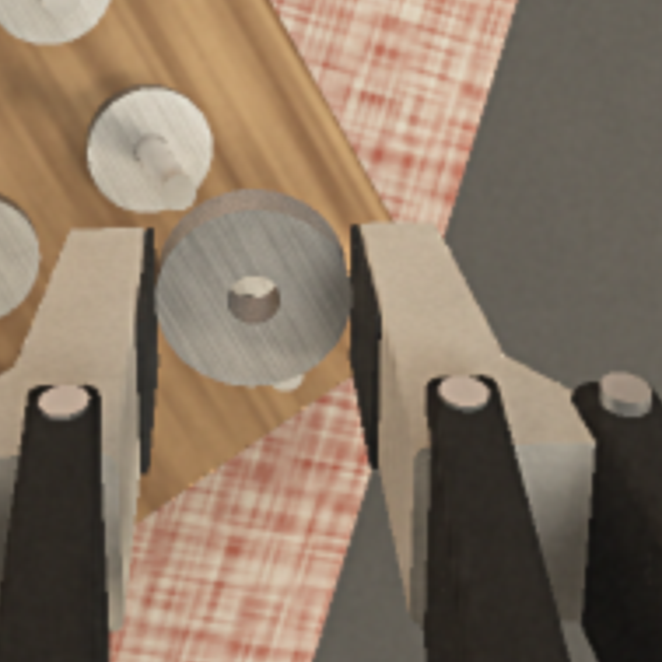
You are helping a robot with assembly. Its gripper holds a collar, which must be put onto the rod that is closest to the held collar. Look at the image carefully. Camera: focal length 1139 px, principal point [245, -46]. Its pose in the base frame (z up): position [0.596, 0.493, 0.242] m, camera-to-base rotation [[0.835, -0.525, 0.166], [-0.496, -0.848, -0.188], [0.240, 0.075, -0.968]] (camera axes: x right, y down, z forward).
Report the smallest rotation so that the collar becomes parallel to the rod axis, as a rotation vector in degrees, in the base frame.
[-2, 16, 0]

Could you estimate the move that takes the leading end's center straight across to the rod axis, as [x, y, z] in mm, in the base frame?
[-2.1, -1.8, 0.0]

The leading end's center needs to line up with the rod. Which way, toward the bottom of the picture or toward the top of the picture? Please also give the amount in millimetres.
Down, 2.6 mm

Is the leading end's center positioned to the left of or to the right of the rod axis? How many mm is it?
Right, 0.9 mm

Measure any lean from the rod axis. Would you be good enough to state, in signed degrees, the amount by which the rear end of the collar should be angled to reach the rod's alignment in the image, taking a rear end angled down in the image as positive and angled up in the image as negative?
-10°

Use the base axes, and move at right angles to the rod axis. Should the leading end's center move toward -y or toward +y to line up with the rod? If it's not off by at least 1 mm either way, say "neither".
-y

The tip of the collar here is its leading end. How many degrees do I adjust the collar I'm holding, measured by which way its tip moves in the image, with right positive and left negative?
-12°

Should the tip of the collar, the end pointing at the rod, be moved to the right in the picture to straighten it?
No
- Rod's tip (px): [178, 193]
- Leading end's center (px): [252, 274]
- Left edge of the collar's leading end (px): [158, 272]
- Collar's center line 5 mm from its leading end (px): [253, 295]
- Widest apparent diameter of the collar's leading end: 188 px
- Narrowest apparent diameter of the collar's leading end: 169 px
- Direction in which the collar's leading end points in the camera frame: [-0.02, -0.25, 0.97]
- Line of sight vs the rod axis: 19°
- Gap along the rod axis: 48.3 mm
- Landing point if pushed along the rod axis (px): [183, 177]
